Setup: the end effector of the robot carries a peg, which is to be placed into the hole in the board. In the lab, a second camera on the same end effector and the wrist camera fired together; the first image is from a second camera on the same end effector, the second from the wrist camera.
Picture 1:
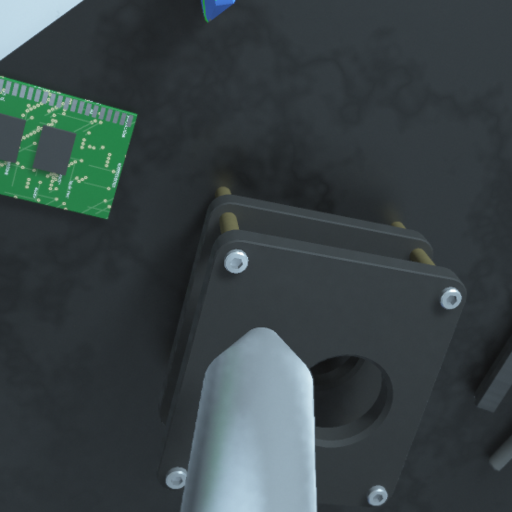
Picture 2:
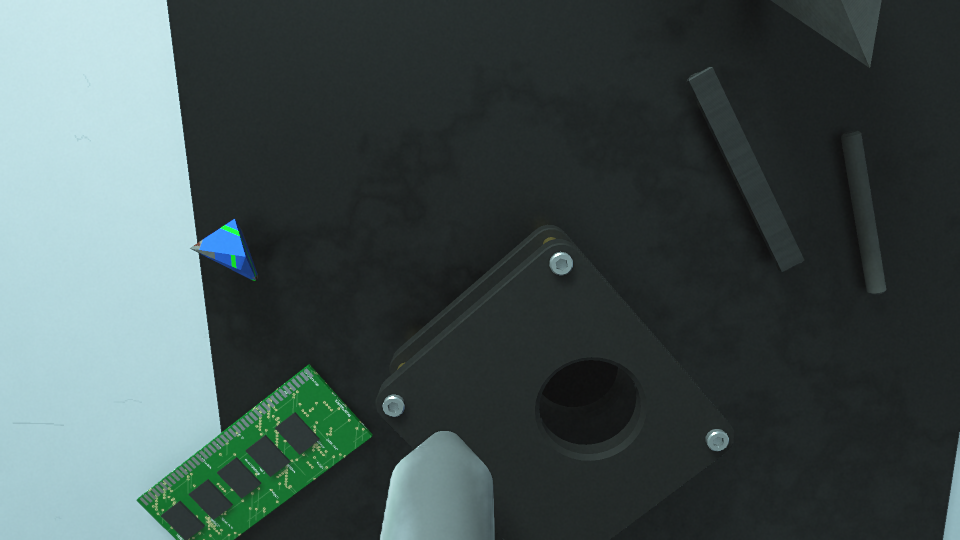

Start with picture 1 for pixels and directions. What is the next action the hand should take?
Swing the peg's back end 12 degrees right and 4 degrees closer to the camera, pivoting on its tip. Shift the peg 15 mm right and 36 mm farther from the camera. Then push it straight in.
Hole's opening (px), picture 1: (340, 402)
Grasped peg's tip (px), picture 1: (261, 342)
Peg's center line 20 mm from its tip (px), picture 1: (256, 406)
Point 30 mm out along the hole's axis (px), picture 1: (370, 484)
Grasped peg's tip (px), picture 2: (444, 444)
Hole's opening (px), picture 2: (590, 410)
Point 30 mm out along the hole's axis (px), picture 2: (612, 467)
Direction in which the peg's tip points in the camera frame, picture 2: [0.00, -0.42, 0.91]
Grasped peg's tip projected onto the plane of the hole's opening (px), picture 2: (448, 418)
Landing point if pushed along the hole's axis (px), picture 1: (254, 310)
